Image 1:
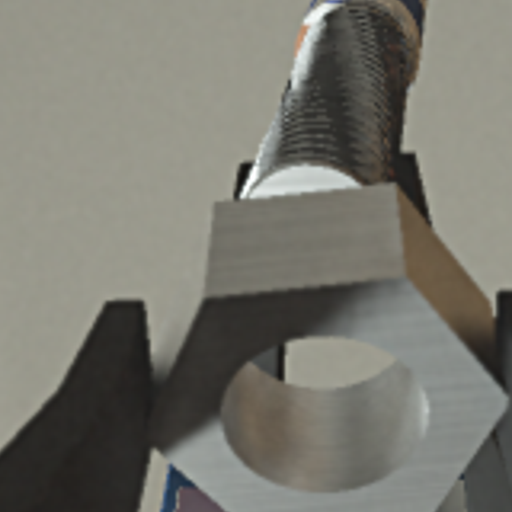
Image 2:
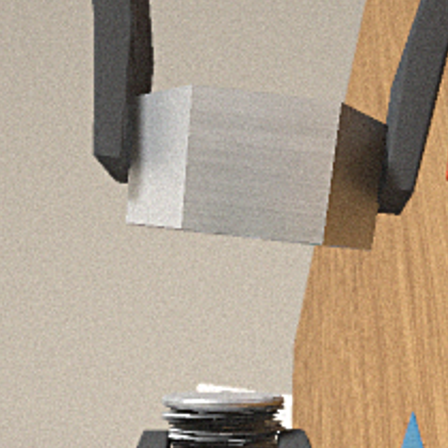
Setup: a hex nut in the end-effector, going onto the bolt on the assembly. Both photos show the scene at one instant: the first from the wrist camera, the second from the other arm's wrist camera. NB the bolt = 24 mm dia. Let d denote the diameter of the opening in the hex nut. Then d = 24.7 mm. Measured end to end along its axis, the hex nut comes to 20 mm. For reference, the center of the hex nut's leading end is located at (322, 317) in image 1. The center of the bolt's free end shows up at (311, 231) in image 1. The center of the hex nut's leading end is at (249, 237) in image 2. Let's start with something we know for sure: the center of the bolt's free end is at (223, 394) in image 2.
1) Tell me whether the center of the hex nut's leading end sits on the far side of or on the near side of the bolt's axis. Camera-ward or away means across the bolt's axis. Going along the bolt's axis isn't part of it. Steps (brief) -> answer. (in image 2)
Image 2: leading end at (249, 237), bolt at (223, 394)
Image 1: leading end at (322, 317), bolt at (311, 231)
Let g be the gap along the axis, d the offset away from image 2's camera, and s the offset to the right in image 2
s ≈ 4.8 mm
In image 2 it looks 27.9 mm out along the axis: 1.0 g + 0.07 d = 27.9
In image 1 it looks 10.5 mm out along the axis: 0.45 g - 0.84 d - 0.3 s = 10.5
Solving: g = 27.9 mm, d = 0.7 mm
=> Far side
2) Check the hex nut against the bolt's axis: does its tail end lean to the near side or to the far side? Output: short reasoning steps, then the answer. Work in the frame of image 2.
Leading end at (249, 237)
20 mm back along its center line: (262, 114)
If it were straight, that would be at (249, 116)
The difference has a component of 3.8 px to the near side
At about 1.59 px/mm, that's 3.8 / 1.59 = 2.4 mm
Its tail end leans asin(2.4 / 20) = 7° that way, so its leading end points to the far side
=> Near side
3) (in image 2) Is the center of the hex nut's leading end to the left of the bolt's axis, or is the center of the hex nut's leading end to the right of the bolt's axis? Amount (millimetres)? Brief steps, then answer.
Leading end at (249, 237), bolt at (223, 394)
Gap along the axis ≈ 27.9 mm
Pushed straight on, it lands at (249, 394)
Its miss has a component of 25.8 px right
Scale that way ≈ 5.35 px/mm
Offset = 25.8 / 5.35 = 4.8 mm
=> 4.8 mm right
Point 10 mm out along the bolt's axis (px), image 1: (304, 262)
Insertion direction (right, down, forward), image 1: [0.09, -0.55, 0.83]
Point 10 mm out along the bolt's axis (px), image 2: (223, 340)
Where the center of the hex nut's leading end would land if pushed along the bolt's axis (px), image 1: (342, 225)
